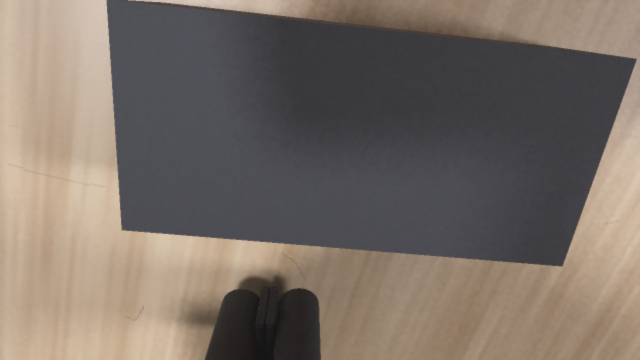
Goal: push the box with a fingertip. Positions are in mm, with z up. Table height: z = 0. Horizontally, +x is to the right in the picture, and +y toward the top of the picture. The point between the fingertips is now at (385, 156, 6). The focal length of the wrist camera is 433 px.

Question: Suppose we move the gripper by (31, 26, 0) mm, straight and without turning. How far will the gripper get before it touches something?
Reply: About 31 mm
